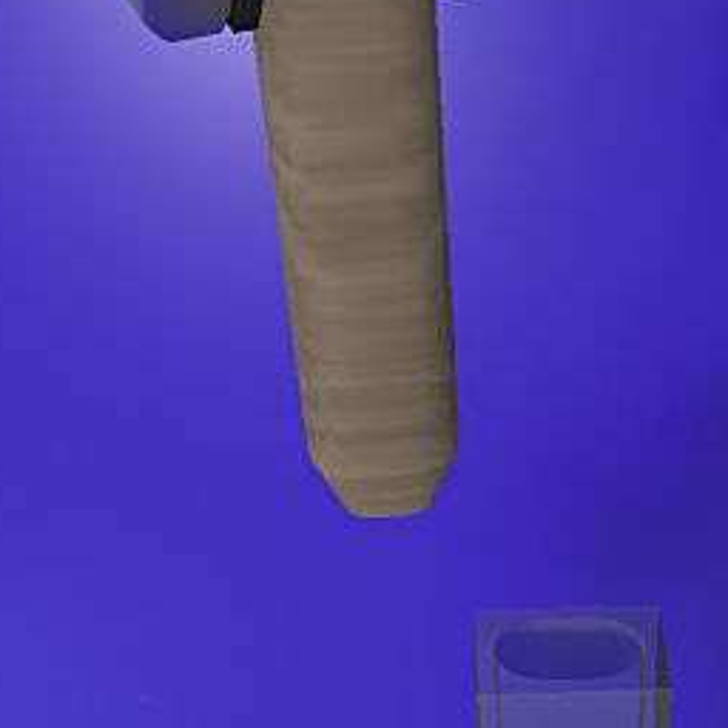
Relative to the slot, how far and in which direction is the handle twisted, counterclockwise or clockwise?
It's twisted 8.1° counterclockwise.

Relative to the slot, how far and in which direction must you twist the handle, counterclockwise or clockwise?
Twist it 8.1° clockwise.

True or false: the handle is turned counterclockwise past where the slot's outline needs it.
True

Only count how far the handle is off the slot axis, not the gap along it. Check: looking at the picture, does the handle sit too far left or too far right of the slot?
Too far left

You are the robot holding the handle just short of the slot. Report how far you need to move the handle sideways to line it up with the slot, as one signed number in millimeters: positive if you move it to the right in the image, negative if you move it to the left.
+11.9 mm
